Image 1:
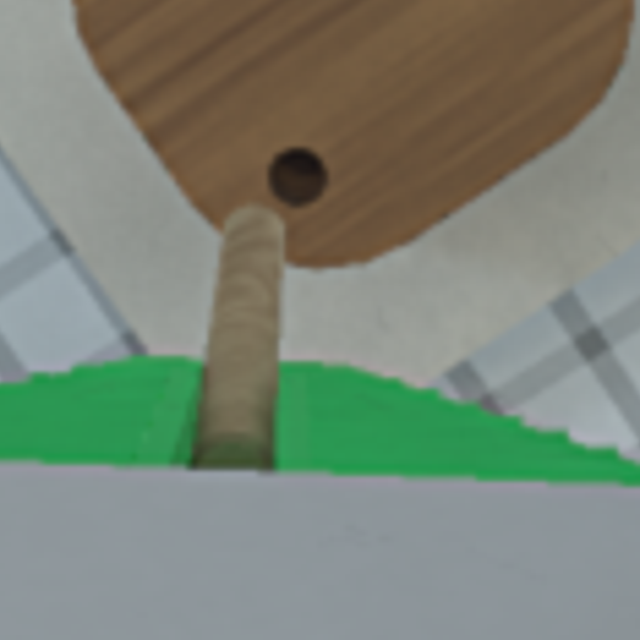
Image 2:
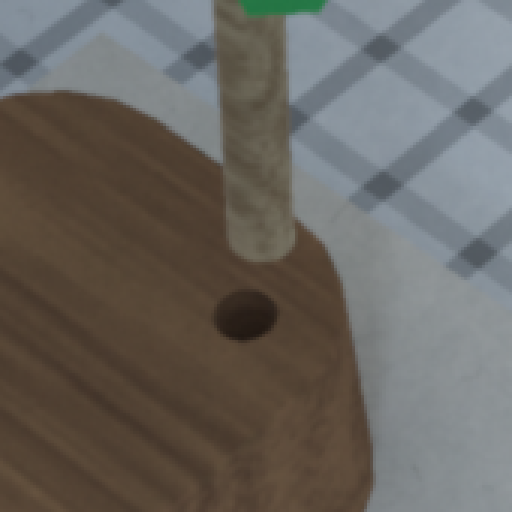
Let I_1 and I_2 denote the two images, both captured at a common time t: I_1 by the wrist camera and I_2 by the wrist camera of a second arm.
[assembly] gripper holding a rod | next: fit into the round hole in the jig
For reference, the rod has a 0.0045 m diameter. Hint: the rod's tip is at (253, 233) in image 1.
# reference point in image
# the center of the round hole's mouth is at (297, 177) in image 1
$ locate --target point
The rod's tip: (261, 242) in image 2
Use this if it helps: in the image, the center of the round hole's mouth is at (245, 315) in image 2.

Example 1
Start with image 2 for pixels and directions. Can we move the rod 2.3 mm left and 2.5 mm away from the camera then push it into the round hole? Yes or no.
No. Swing the rod's tail end 7° left and 3° toward the camera, pivoting on its tip. Then make that move, and push it straight in.
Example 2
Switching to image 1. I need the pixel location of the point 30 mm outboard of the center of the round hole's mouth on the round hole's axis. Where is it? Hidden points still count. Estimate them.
(267, 265)
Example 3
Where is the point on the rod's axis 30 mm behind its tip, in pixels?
(237, 406)
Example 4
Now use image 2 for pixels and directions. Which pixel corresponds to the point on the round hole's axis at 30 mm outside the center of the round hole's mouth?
(169, 5)
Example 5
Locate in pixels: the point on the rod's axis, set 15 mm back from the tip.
(252, 72)
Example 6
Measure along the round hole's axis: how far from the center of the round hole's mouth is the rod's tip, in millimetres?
10.1 mm
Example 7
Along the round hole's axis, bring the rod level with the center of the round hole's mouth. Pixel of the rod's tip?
(282, 336)
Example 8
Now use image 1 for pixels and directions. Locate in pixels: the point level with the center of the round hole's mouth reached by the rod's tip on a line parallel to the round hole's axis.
(264, 205)
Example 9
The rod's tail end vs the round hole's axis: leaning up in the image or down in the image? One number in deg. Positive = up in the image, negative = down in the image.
-7
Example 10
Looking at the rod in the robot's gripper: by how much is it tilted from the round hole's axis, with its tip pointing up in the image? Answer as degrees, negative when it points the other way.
+7
